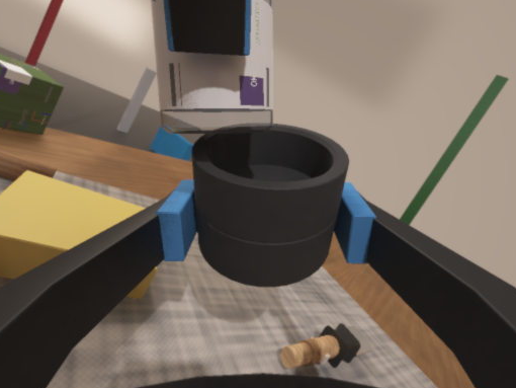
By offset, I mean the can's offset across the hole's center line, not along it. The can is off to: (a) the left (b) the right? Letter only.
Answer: a
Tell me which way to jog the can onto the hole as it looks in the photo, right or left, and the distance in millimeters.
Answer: Right, 19 millimeters
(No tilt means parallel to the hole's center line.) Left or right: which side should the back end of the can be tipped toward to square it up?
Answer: Right
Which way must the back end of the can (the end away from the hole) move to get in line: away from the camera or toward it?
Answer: Toward it
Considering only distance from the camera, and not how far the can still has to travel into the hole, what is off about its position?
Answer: It is too close to the camera
